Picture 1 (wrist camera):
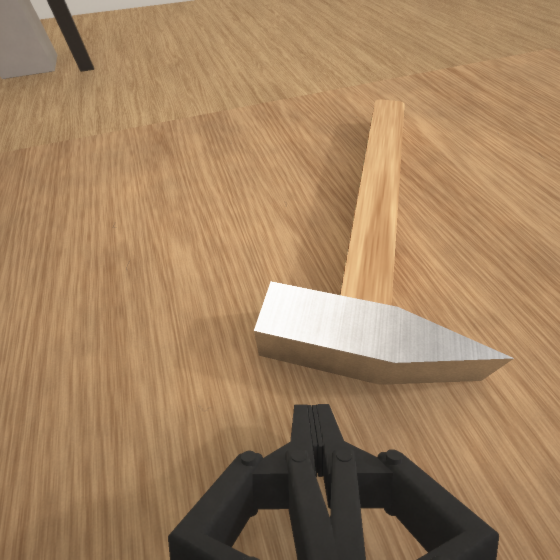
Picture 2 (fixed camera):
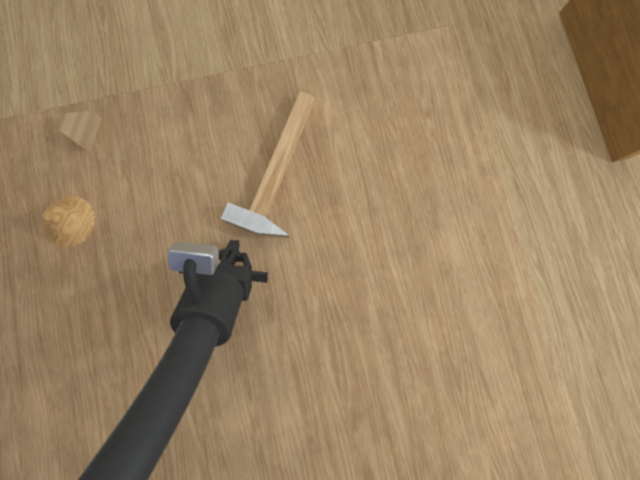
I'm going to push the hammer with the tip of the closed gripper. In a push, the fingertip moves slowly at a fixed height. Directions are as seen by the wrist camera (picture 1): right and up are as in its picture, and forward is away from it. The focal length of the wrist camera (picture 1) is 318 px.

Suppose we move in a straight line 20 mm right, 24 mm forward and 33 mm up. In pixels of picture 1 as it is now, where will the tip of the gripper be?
[348, 327]

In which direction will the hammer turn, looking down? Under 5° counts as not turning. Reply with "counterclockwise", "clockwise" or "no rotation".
no rotation

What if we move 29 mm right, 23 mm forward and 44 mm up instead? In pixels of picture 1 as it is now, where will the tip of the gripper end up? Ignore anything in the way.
[367, 304]

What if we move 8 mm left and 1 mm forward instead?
[291, 416]
